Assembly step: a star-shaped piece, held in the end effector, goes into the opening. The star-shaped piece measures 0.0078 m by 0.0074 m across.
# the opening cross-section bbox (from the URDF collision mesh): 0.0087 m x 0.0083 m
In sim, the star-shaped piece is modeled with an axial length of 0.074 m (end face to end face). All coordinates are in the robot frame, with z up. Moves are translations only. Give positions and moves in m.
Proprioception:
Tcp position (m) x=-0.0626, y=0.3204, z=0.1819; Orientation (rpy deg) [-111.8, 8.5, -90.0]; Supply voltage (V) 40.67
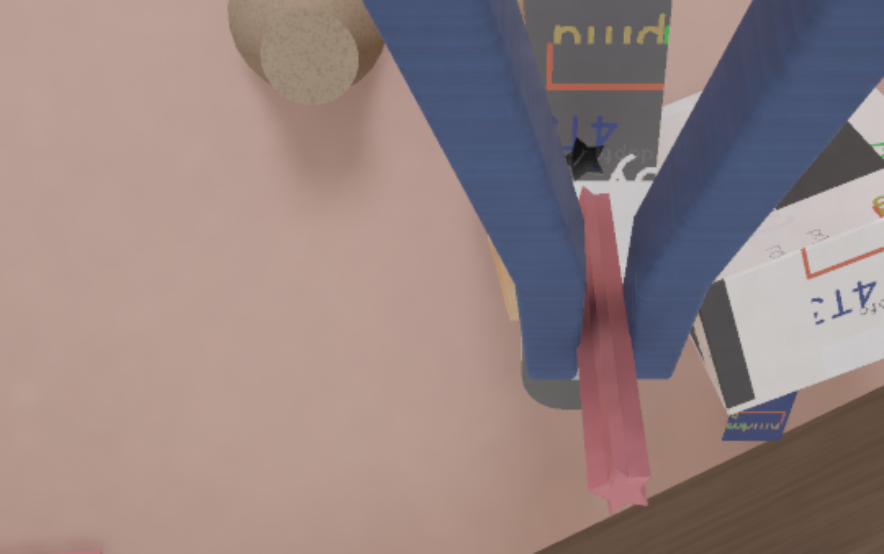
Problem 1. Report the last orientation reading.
[-111.8, 8.5, -90.0]

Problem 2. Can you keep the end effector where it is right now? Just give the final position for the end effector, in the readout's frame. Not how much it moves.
x=-0.0626, y=0.3204, z=0.1819
